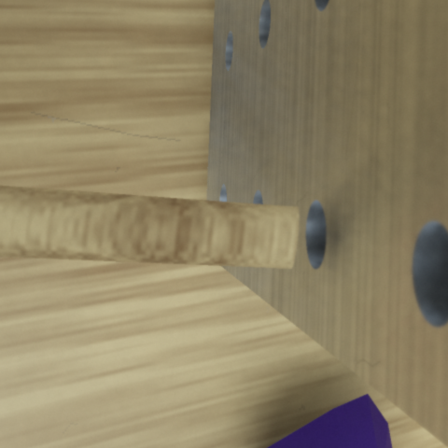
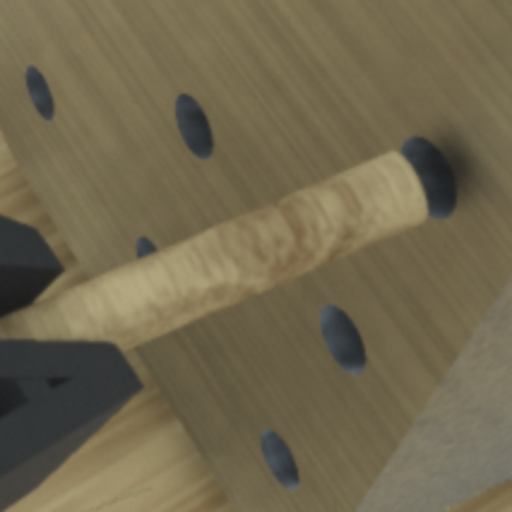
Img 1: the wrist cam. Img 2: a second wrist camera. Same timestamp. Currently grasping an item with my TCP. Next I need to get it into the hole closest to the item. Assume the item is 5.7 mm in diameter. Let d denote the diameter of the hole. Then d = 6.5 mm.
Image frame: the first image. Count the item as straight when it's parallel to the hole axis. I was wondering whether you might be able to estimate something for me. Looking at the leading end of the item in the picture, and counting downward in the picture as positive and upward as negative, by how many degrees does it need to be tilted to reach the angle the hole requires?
-5°
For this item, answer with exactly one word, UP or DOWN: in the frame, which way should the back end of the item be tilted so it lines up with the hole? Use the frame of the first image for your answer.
DOWN
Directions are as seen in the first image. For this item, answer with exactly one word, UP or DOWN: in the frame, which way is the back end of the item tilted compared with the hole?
UP
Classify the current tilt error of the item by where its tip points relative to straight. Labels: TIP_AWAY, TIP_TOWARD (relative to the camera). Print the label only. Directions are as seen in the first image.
TIP_TOWARD
